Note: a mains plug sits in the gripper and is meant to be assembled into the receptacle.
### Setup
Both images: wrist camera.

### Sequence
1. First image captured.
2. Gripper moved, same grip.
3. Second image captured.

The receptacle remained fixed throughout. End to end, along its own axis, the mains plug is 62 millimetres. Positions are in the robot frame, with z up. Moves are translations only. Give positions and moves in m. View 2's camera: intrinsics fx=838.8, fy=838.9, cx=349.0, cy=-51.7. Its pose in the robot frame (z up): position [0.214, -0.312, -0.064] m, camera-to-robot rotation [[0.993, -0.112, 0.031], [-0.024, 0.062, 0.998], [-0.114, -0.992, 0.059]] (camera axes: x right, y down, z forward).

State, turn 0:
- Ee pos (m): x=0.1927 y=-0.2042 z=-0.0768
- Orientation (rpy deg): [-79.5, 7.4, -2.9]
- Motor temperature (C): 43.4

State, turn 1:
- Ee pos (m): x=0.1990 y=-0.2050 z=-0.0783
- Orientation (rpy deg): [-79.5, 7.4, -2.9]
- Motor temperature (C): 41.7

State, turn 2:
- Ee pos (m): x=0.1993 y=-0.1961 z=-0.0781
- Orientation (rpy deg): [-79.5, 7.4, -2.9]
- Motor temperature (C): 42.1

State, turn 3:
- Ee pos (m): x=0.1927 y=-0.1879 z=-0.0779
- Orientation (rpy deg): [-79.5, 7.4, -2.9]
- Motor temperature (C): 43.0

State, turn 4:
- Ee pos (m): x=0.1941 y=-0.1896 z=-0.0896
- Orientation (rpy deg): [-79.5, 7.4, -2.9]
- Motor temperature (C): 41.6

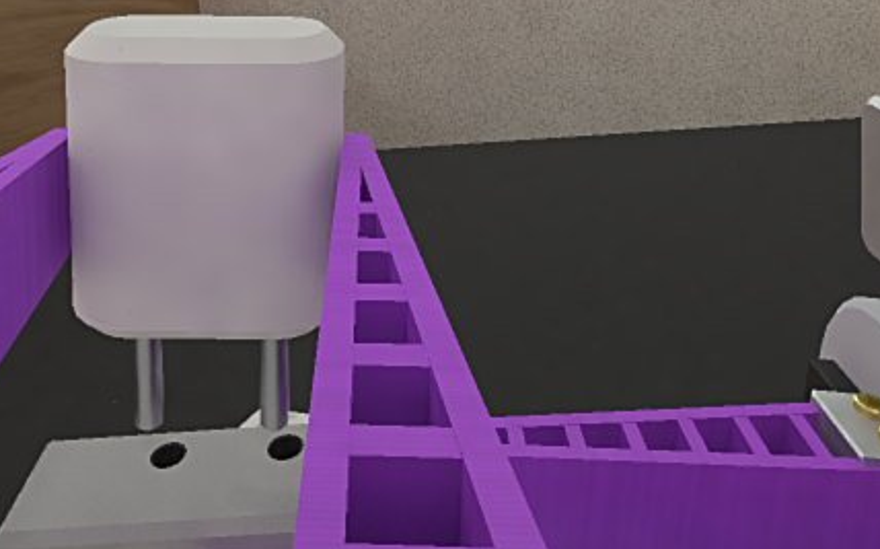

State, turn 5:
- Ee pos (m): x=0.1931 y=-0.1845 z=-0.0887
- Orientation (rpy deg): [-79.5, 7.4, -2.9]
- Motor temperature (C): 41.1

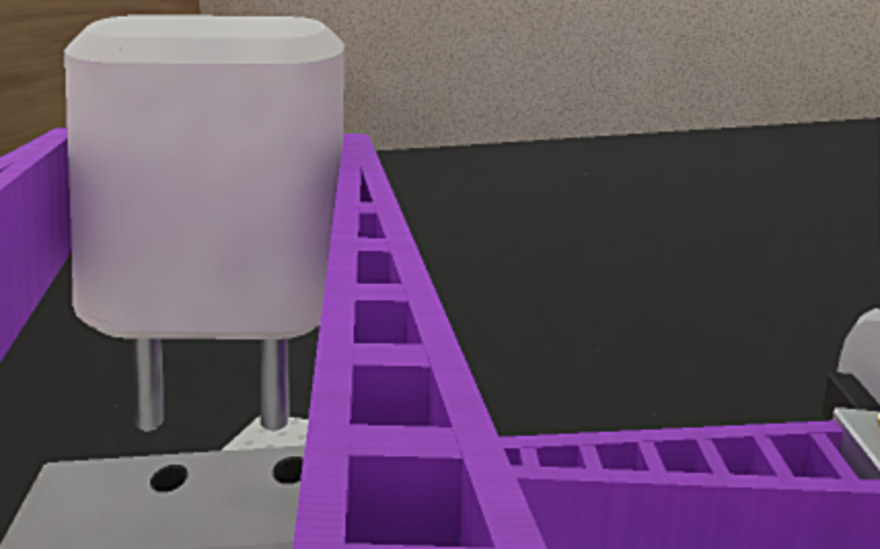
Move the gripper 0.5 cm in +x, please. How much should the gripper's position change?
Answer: x=0.0050 y=0.0000 z=0.0000
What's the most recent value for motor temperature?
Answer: 41.1 C
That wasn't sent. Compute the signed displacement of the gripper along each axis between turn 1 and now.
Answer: x=-0.0059 y=0.0205 z=-0.0104
